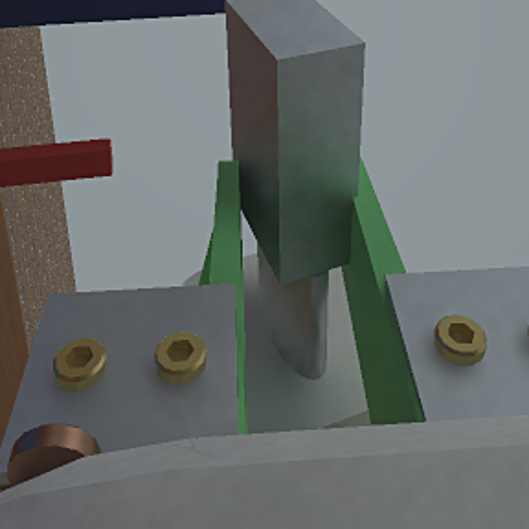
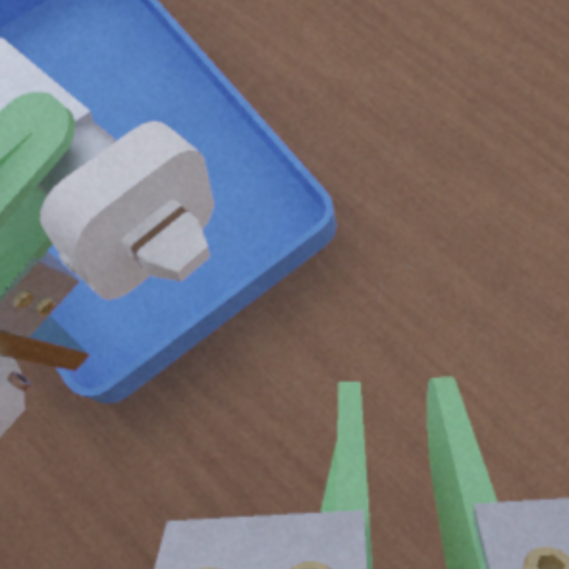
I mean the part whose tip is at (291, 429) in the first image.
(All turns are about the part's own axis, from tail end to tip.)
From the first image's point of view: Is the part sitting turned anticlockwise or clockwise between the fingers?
anticlockwise
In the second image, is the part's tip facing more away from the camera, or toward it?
toward
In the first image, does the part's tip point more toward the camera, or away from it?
away
